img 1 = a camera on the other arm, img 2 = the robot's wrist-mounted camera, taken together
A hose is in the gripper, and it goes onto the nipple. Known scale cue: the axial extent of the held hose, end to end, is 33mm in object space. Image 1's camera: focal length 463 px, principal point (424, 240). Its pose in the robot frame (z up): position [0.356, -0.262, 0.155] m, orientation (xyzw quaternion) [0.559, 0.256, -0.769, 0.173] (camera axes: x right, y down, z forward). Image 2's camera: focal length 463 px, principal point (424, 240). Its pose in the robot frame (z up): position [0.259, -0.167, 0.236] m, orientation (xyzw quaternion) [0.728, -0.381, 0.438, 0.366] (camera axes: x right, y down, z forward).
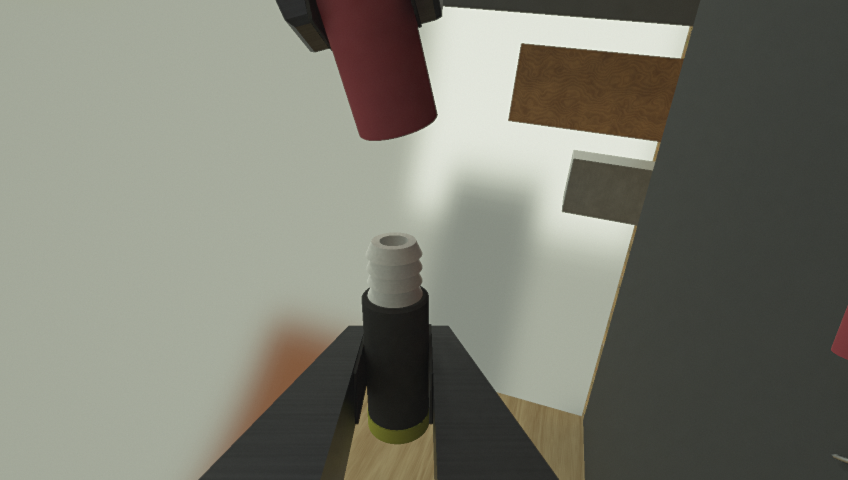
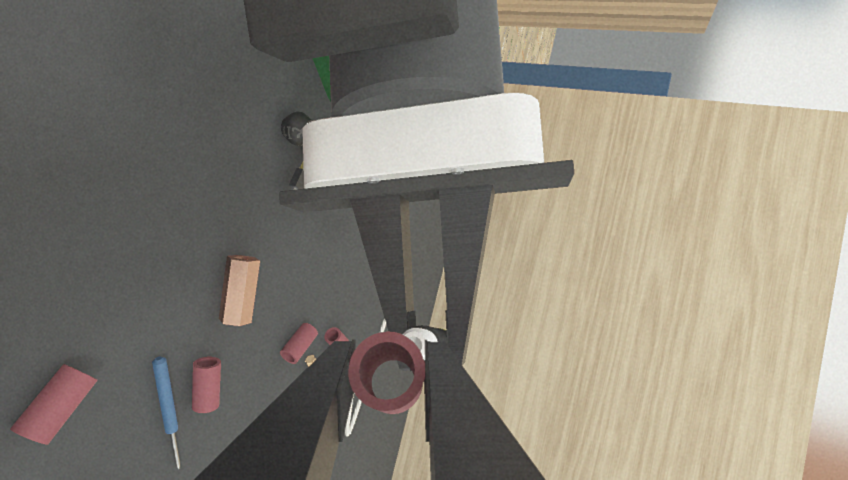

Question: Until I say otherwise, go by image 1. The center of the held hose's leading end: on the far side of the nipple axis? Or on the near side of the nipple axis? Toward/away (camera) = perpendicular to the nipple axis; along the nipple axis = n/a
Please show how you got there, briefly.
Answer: Image 1: leading end at (398, 125), nipple at (393, 240)
Image 2: leading end at (393, 382), nipple at (413, 345)
Let g be the gap along the axis, d the offset away from image 1's camera, and s the offset to the right in image 1
s ≈ 1.7 mm
In image 1 it looks 24.5 mm out along the axis: 0.93 g + 0.38 d = 24.5
In image 2 it looks 10.5 mm across the axis (down is positive): 0.99 d + 0.1 s = 10.5
Solving: g = 22.1 mm, d = 10.4 mm
So: Far side
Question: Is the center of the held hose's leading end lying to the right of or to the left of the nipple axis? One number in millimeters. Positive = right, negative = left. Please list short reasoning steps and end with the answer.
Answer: Leading end at (398, 125), nipple at (393, 240)
Gap along the axis ≈ 22.2 mm
Pushed straight on, it lands at (400, 223)
Its miss has a component of 7.6 px right
Scale that way ≈ 4.54 px/mm
Offset = 7.6 / 4.54 = 1.7 mm
So: 1.7
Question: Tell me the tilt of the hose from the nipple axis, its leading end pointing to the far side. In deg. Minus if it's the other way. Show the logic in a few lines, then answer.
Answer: If it were straight, the hose would be seen about 82° from end-on
It's seen about 74° from end-on
Its rear end leans 82 - 74 = 8° to the near side, so its leading end points to the far side
So: 8
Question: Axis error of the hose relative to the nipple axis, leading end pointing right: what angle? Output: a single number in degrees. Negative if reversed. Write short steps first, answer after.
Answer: Leading end at (398, 125)
20 mm back along its center line: (371, 25)
If it were straight, that would be at (396, 21)
The difference has a component of 24.9 px left
At about 5.17 px/mm, that's 24.9 / 5.17 = 4.8 mm
Its rear end leans asin(4.8 / 20) = 14° that way, so its leading end points right
So: 14
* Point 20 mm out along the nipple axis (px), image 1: (390, 145)
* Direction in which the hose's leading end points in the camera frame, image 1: [0.23, 0.84, 0.50]
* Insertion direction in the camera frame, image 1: [0.00, 0.93, 0.38]
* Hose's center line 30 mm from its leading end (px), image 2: (387, 371)
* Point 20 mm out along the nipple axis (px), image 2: (398, 345)
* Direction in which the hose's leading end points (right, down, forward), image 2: [-0.02, 0.37, 0.93]
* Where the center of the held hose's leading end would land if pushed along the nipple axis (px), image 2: (411, 377)
